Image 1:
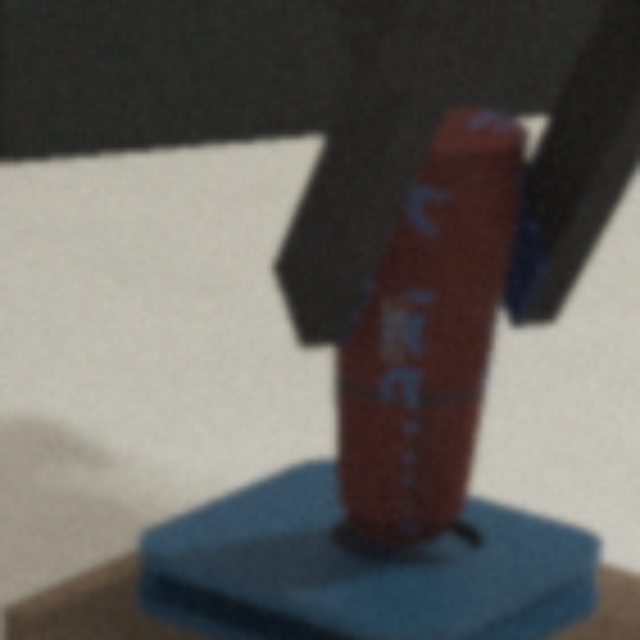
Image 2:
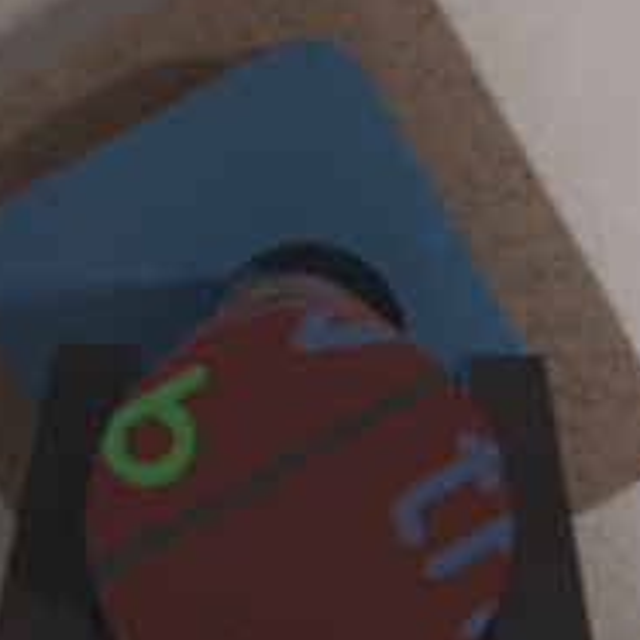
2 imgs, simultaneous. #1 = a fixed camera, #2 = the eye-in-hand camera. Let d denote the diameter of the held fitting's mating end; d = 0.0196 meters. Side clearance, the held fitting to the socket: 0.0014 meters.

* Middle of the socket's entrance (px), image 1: [406, 536]
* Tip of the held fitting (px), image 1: [399, 530]
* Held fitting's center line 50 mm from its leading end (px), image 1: [423, 214]
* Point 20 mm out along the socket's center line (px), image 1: [414, 415]
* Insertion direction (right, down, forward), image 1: [0.00, 0.90, 0.44]
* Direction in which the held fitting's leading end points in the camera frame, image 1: [-0.01, 0.91, 0.42]
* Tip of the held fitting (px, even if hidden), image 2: [290, 352]
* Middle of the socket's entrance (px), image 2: [305, 343]
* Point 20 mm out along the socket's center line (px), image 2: [305, 381]
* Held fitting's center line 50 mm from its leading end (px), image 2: [296, 472]
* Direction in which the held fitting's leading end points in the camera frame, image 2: [-0.01, -0.02, 1.00]
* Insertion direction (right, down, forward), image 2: [0.01, -0.03, 1.00]
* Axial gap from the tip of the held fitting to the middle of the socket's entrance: 2 mm
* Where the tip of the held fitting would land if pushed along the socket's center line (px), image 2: [290, 350]
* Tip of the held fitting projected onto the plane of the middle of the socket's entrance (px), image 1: [398, 540]
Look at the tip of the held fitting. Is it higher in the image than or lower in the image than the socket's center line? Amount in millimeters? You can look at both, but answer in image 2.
Lower, 1 mm
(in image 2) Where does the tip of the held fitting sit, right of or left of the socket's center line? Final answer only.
Left
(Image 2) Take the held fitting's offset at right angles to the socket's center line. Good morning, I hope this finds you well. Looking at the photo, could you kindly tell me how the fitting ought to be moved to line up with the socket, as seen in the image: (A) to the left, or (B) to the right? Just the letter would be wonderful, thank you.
B
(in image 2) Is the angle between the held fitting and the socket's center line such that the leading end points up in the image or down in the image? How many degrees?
Down, 1°
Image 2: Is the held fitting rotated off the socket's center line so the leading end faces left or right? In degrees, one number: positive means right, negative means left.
-1
